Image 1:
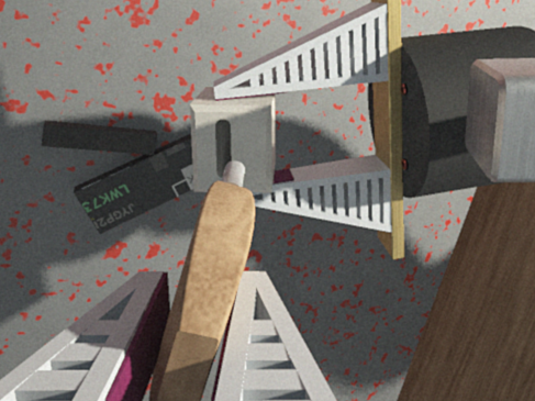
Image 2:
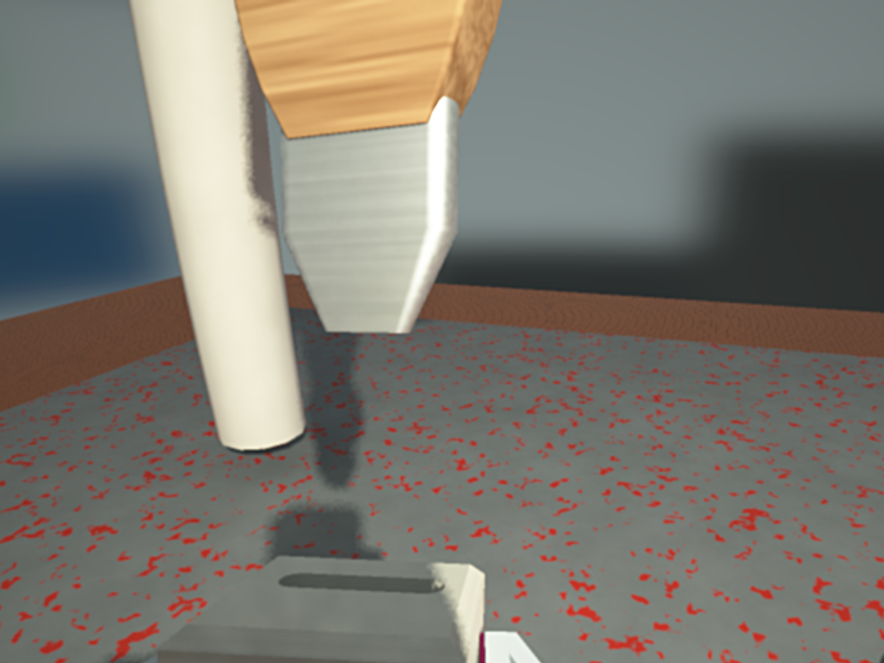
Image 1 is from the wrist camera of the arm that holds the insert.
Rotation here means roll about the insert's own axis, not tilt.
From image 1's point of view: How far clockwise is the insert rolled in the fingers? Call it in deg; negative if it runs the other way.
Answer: 17

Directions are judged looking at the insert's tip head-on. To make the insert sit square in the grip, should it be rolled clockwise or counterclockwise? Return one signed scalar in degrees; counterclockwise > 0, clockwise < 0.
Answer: -17
